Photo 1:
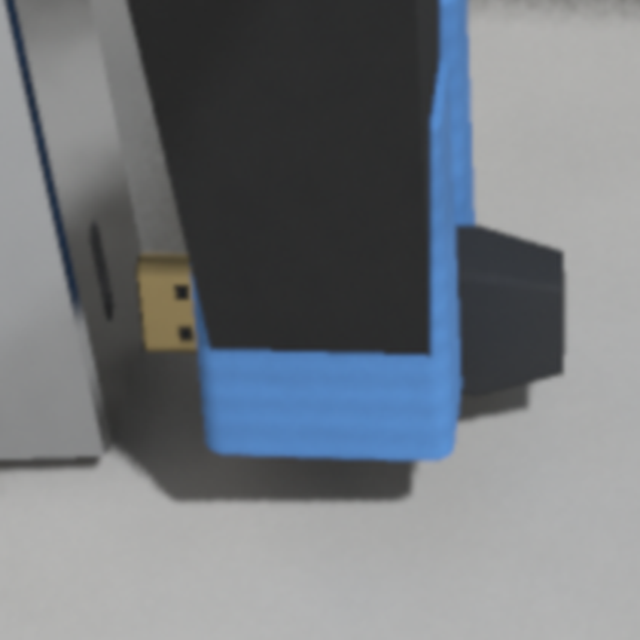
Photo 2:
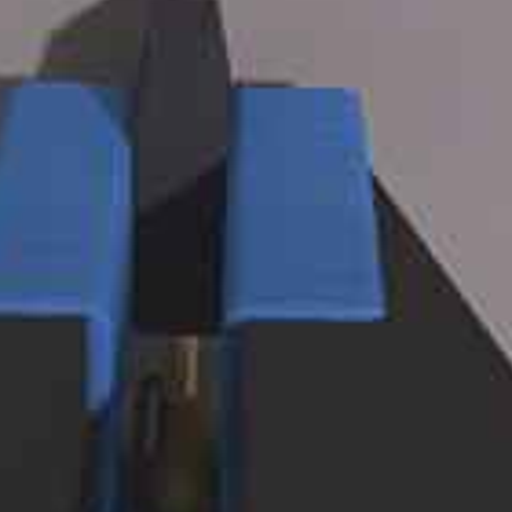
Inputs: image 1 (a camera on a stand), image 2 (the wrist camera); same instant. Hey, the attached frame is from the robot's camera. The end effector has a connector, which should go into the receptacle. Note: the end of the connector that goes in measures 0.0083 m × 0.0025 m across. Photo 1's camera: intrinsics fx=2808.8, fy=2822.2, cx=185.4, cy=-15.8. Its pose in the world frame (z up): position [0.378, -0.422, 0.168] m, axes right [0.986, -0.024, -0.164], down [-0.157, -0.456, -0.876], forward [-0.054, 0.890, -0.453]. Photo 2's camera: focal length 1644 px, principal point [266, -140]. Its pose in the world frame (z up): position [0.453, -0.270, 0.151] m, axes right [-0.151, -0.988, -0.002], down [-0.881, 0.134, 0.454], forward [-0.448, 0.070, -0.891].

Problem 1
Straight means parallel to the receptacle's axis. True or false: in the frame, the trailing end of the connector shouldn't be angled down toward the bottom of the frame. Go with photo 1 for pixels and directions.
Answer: True
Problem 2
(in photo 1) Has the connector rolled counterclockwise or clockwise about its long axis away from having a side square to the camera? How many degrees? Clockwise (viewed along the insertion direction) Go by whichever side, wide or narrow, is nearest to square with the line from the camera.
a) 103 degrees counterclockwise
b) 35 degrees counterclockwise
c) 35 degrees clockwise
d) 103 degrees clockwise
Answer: b
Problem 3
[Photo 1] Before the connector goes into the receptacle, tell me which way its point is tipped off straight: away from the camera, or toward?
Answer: Toward
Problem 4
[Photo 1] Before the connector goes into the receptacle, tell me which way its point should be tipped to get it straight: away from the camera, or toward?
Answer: Away
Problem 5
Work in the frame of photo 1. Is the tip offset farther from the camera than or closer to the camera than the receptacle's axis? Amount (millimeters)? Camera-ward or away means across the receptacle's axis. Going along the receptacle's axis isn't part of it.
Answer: 1 mm closer
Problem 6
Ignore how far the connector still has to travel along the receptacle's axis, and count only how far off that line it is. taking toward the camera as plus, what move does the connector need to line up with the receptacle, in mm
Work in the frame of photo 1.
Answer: -1 mm
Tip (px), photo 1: [142, 302]
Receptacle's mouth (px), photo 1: [101, 270]
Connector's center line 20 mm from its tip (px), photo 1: [413, 309]
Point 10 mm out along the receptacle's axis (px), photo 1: [233, 263]
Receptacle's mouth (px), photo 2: [152, 412]
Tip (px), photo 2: [180, 368]
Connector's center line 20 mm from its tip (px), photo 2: [182, 149]
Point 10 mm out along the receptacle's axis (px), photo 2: [152, 315]
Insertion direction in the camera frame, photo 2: [-0.03, 0.89, 0.45]
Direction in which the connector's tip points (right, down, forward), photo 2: [-0.03, 0.93, 0.37]
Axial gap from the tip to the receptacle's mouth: 3 mm
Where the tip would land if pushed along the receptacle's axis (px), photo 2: [179, 398]
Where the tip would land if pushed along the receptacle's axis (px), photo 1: [100, 304]
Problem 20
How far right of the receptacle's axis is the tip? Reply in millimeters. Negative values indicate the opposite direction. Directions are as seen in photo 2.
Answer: 2
